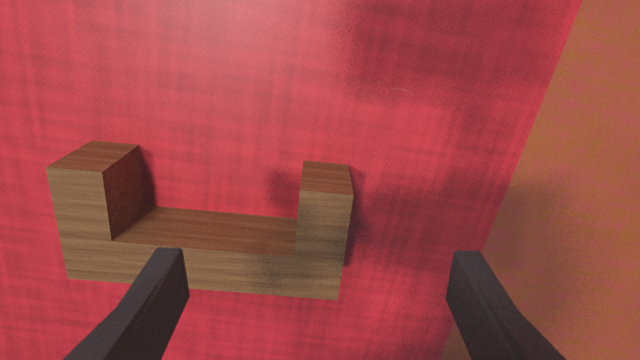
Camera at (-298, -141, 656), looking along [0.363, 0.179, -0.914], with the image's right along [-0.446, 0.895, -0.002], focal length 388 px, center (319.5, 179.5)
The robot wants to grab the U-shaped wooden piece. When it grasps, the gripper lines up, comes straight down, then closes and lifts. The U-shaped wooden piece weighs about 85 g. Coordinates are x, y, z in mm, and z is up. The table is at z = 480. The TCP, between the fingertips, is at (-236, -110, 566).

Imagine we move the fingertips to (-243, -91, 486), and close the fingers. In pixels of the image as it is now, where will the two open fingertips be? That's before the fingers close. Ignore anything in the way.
(283, 171) and (440, 173)

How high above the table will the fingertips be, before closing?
6 mm

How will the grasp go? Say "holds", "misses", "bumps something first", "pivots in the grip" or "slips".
holds
